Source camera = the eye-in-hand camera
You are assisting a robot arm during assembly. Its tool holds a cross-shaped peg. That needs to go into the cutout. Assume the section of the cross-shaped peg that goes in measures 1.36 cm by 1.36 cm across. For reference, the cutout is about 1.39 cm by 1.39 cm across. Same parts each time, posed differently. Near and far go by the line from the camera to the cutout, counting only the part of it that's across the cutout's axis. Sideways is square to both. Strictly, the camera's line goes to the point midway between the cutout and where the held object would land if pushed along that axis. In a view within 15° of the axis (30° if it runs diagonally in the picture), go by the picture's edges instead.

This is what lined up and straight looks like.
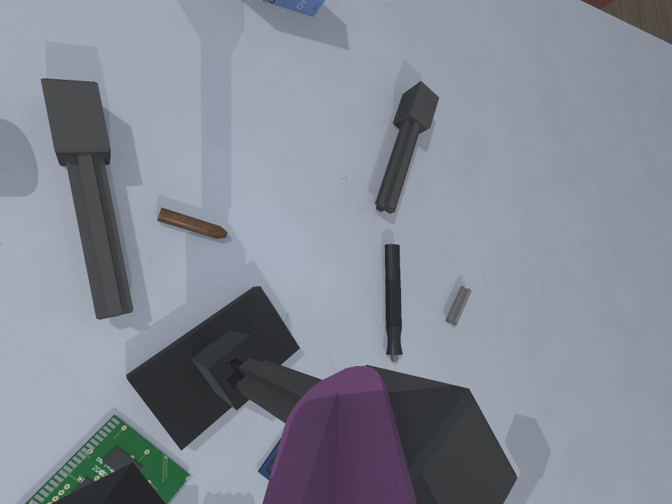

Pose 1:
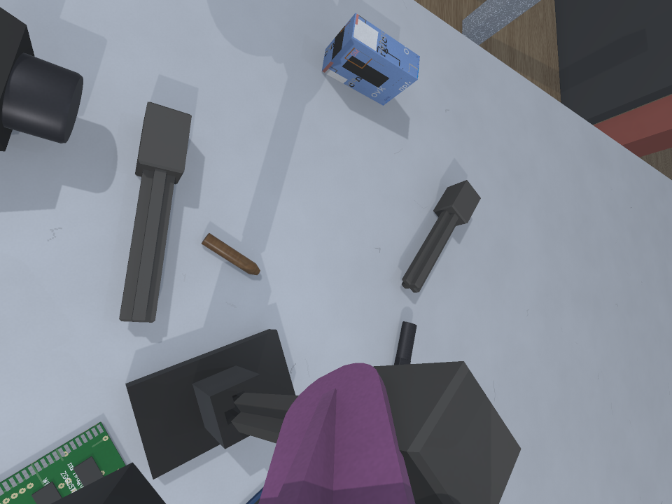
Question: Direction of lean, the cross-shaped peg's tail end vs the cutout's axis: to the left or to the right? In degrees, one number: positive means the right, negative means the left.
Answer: 2
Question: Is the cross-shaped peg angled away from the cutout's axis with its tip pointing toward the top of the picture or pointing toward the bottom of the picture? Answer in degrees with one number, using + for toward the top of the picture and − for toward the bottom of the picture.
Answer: -8
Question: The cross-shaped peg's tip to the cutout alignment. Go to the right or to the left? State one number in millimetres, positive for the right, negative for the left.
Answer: 1.5
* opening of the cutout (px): (243, 410)
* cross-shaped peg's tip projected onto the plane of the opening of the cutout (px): (239, 405)

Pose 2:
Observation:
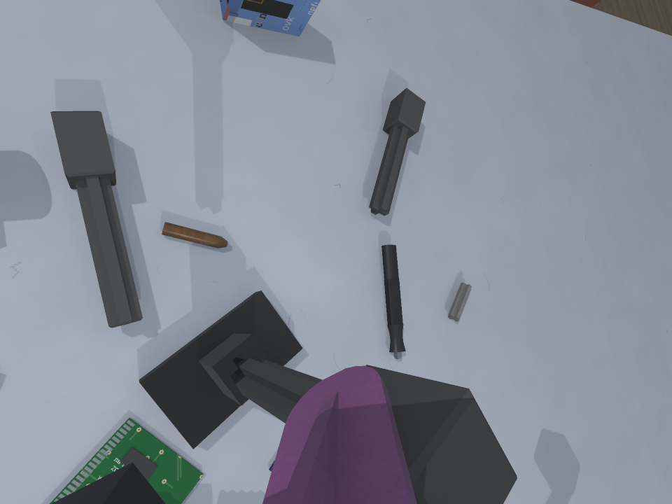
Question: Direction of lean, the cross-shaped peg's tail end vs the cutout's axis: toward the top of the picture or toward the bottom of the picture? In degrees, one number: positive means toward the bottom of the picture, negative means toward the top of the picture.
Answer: 2
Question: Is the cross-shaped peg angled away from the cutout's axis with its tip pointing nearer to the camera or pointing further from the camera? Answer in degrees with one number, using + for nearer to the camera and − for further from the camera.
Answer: 4
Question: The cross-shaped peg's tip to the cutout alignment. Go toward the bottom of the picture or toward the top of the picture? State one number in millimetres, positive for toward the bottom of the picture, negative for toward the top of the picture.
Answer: -1.8
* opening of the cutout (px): (246, 369)
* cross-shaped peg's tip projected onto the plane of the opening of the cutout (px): (239, 371)

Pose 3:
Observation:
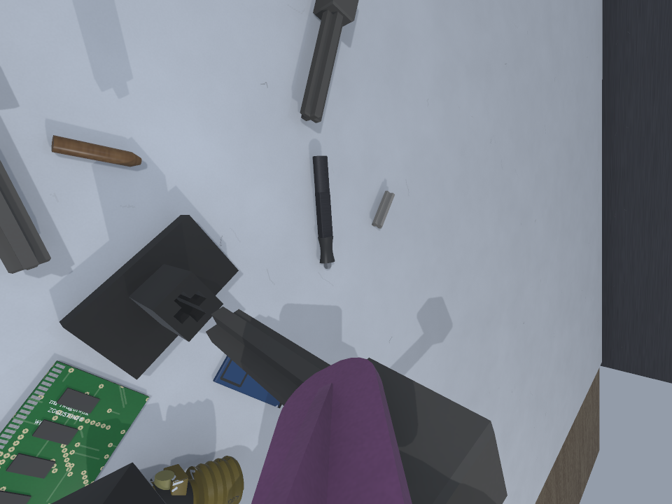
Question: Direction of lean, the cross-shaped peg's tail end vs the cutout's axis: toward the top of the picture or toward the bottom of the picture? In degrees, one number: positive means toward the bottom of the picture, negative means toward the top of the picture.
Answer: 5
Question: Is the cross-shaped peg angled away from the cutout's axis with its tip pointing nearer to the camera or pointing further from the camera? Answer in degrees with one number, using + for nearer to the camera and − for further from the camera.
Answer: -2
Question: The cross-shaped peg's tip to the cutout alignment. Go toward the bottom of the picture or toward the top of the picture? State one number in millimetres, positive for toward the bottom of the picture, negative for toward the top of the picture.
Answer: -0.6
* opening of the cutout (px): (190, 307)
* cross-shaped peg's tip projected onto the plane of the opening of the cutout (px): (193, 310)

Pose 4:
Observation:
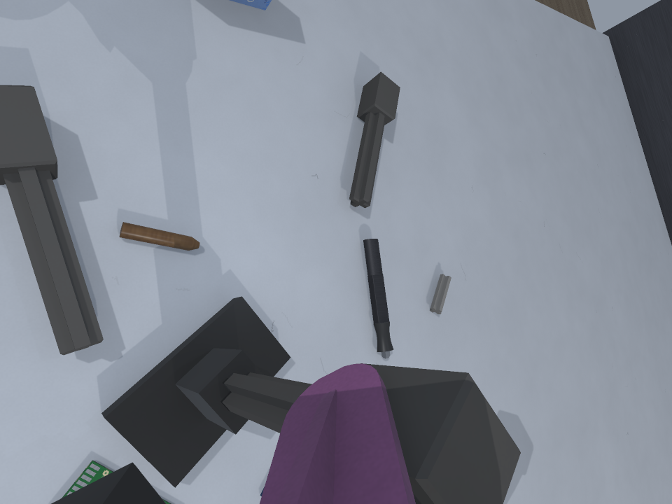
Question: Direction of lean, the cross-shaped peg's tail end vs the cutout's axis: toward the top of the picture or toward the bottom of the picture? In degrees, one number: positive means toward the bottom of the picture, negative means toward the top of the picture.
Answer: 0
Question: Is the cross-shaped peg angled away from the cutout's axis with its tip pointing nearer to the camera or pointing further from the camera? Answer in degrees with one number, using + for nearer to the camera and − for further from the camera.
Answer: 0
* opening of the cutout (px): (239, 391)
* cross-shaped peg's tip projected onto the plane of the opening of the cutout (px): (239, 391)

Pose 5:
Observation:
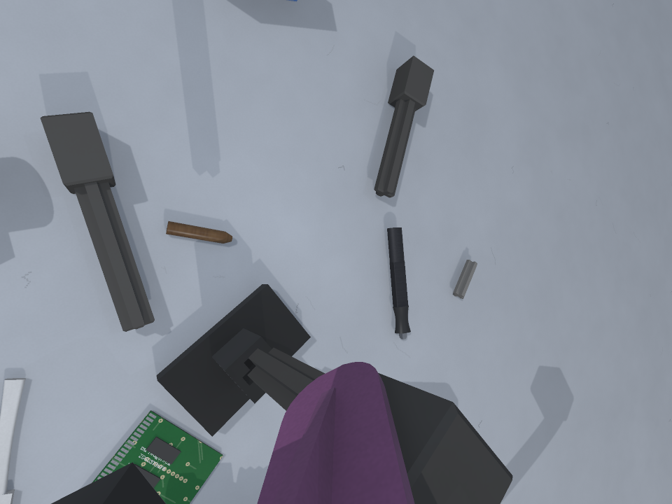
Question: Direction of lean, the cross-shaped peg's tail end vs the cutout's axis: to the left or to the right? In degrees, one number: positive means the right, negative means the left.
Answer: 0
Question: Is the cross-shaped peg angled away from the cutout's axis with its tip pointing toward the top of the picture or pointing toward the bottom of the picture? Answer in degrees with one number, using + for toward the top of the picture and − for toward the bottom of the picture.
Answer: 0
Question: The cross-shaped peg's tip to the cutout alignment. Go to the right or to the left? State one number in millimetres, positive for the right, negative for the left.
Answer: 4.6
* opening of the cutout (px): (258, 369)
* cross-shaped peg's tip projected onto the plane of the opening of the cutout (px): (247, 353)

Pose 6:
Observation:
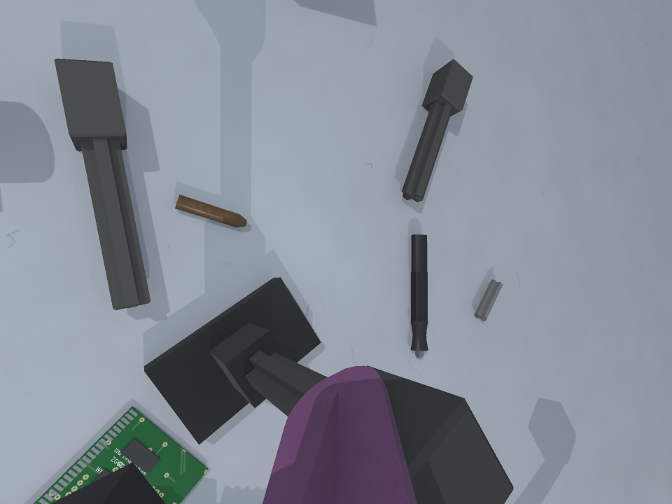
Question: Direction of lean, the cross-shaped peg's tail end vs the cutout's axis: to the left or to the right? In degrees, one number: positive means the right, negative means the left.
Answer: 0
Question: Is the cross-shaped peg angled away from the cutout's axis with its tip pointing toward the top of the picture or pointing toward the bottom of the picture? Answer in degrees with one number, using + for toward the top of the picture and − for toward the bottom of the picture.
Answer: 0
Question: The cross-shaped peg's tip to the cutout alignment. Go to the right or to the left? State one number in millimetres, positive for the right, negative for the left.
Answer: 0.1
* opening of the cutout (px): (262, 368)
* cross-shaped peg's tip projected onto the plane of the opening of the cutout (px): (262, 368)
